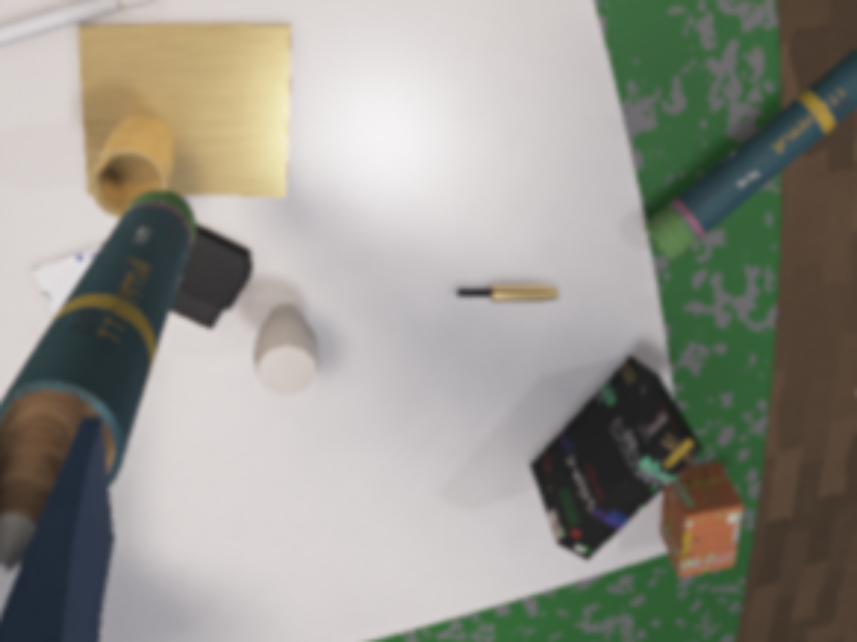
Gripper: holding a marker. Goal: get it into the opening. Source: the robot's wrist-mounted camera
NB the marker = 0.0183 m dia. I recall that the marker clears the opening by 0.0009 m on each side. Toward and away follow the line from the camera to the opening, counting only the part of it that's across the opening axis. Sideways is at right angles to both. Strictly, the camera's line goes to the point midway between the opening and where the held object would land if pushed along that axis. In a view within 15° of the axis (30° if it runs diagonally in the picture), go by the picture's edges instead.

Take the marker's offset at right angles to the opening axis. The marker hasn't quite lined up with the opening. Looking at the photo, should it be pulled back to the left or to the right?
It should be pulled back to the left.

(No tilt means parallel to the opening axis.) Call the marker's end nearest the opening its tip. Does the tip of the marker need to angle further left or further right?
Further left

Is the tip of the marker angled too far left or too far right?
Too far right

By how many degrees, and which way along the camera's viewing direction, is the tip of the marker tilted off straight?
8.6° away from the camera

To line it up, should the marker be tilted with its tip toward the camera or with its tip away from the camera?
Tilt it 8.6° with its tip toward the camera.

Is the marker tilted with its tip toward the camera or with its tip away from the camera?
It's tilted 8.6° with its tip away from the camera.

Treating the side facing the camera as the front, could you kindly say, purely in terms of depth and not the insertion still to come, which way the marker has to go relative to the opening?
Toward the back
